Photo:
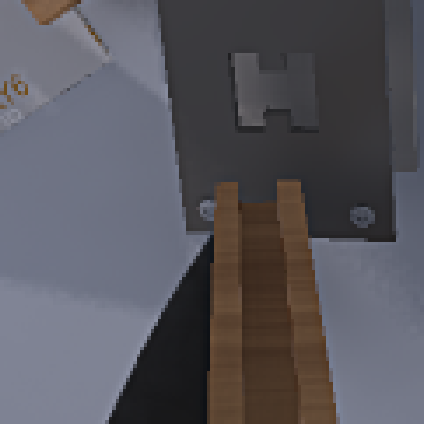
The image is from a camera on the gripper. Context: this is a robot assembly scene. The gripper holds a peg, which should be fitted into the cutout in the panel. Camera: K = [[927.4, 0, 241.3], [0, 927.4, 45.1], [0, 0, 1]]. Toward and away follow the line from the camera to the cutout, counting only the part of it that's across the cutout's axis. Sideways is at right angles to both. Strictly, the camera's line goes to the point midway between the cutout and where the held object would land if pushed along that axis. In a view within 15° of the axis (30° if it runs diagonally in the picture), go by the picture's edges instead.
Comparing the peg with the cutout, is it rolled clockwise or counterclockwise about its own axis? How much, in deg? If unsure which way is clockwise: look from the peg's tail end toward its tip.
3.9° clockwise

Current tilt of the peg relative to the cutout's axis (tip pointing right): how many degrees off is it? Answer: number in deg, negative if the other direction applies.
-13.5

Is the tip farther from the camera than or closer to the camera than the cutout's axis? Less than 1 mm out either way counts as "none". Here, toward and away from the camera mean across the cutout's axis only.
farther

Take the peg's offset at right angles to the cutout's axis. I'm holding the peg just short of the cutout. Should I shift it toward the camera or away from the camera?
I should shift it toward the camera.

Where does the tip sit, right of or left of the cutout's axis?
right

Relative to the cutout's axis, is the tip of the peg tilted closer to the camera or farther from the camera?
farther

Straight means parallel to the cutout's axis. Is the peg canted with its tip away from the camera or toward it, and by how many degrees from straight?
Tip away from the camera, 7.4°

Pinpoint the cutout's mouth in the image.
(273, 93)

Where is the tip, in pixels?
(258, 219)

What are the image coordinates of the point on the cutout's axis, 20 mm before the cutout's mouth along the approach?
(245, 140)

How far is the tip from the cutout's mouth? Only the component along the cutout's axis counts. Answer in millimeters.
18.9 mm

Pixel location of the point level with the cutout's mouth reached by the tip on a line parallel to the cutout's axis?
(283, 167)
